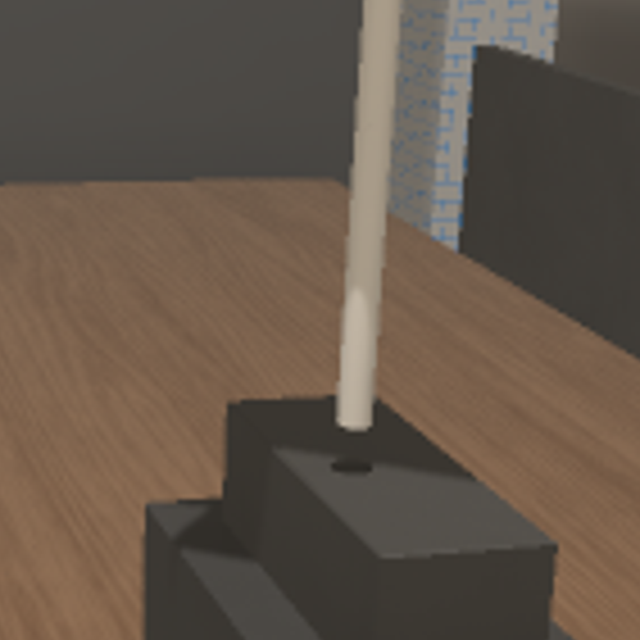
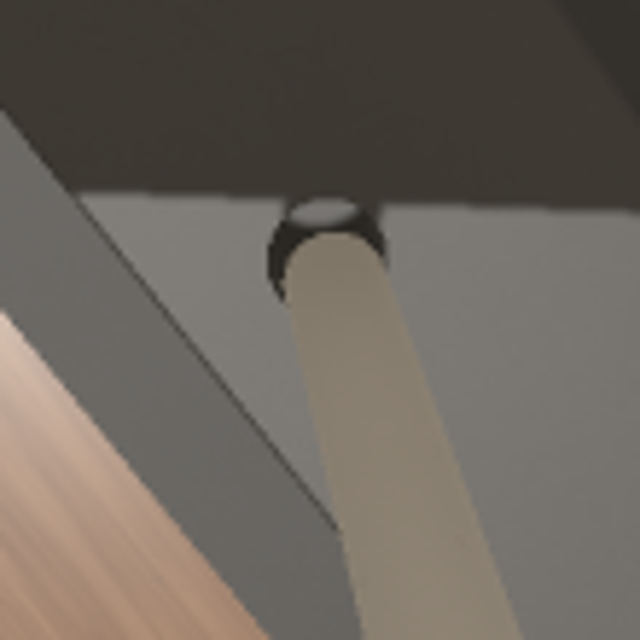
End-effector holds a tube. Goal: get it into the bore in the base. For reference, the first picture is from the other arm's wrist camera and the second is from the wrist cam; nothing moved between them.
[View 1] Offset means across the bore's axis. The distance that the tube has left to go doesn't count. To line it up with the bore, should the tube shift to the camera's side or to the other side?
the camera's side
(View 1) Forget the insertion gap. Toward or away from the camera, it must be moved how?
Toward the camera
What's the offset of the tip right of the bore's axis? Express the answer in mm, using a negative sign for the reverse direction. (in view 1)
0
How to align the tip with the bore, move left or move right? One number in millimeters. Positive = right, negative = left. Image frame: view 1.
0
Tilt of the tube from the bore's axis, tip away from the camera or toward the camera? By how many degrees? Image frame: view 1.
0°
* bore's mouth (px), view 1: [351, 467]
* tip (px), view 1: [354, 423]
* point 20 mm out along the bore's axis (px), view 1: [358, 362]
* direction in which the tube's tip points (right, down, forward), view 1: [-0.08, 0.91, 0.41]
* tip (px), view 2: [334, 282]
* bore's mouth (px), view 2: [327, 260]
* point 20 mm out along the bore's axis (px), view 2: [353, 345]
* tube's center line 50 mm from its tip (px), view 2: [419, 566]
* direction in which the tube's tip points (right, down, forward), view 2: [-0.03, -0.38, 0.92]
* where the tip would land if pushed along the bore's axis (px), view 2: [324, 249]
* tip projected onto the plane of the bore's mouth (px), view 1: [351, 466]
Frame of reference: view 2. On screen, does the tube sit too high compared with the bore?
Yes
